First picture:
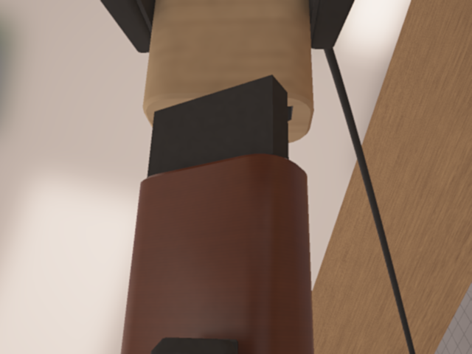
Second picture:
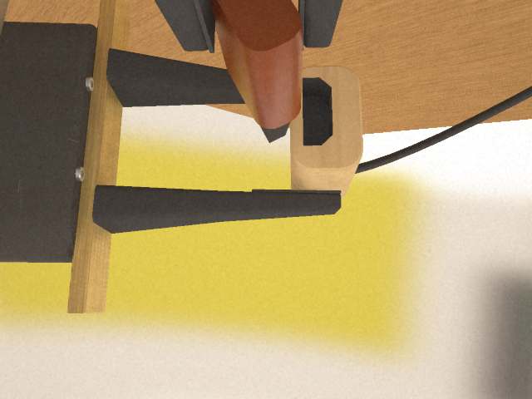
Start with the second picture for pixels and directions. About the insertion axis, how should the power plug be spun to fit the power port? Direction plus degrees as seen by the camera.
CW 27.0°
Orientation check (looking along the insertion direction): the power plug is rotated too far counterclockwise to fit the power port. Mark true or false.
True
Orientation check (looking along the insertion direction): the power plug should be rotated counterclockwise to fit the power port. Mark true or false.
False
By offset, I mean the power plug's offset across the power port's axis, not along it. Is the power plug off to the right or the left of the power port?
It's off to the left.
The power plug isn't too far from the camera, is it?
No, it isn't.
